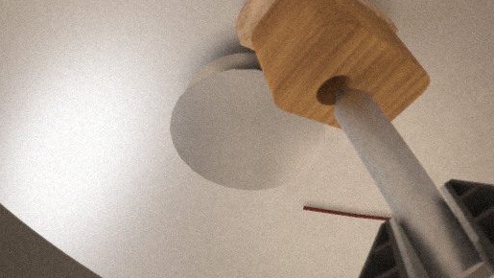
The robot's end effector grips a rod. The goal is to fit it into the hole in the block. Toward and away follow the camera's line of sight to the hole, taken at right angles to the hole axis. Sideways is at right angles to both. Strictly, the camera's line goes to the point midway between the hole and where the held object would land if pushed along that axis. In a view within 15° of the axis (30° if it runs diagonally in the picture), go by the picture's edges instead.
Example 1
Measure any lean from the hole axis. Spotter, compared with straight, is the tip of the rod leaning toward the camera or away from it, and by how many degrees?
Away from the camera, 3°

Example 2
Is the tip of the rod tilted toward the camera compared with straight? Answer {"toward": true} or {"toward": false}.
{"toward": false}

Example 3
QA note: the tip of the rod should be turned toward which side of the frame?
Right

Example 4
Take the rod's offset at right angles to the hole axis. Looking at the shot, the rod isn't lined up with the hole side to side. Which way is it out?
Right

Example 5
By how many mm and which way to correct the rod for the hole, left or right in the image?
2 mm left

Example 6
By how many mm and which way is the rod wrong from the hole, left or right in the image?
2 mm right
